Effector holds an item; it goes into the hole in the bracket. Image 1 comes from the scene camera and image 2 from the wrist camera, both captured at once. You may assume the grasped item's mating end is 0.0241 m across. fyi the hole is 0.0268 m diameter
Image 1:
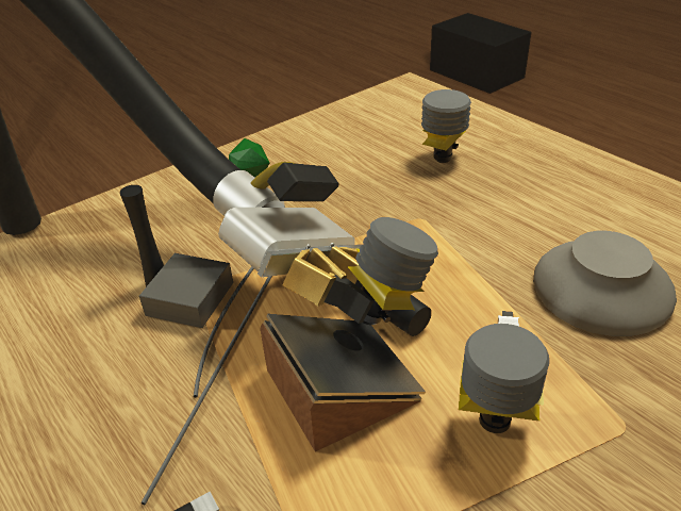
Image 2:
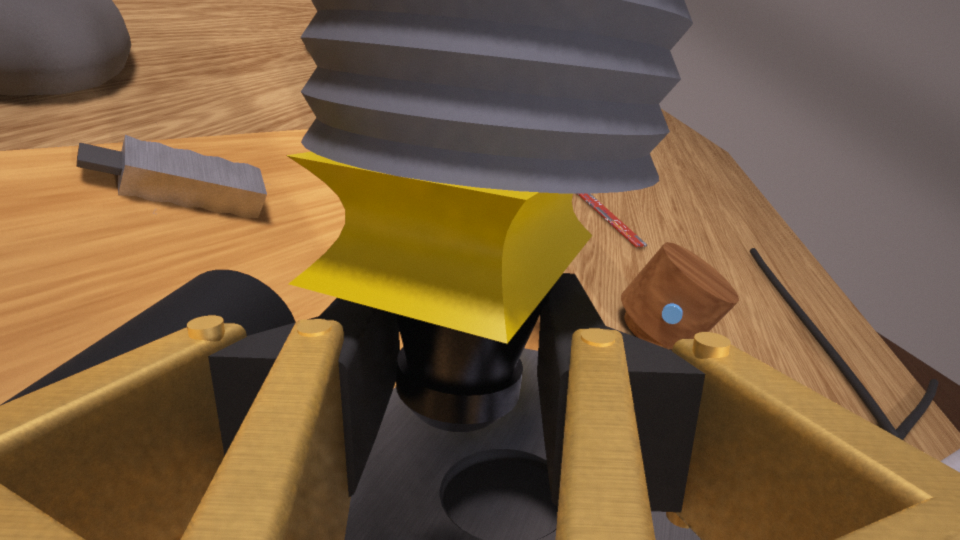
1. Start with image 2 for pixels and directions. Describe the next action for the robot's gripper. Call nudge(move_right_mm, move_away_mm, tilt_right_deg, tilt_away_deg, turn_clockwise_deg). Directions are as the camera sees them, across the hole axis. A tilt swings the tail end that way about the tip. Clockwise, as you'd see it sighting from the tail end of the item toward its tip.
nudge(10.6, -0.2, -5, 0, 0)
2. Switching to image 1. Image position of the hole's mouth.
(348, 340)
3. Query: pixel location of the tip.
(366, 318)
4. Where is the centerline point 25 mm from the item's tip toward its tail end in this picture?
(377, 294)
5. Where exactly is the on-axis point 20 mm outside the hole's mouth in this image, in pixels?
(358, 321)
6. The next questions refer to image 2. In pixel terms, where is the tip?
(456, 404)
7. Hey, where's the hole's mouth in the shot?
(505, 491)
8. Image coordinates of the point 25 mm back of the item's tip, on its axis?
(468, 288)
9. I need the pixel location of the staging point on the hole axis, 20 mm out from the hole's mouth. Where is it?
(509, 409)
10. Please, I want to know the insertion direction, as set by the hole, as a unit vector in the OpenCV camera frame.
[-0.02, 0.94, 0.34]
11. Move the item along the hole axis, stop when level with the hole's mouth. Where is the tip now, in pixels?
(455, 489)
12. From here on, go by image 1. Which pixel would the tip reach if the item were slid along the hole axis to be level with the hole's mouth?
(355, 338)
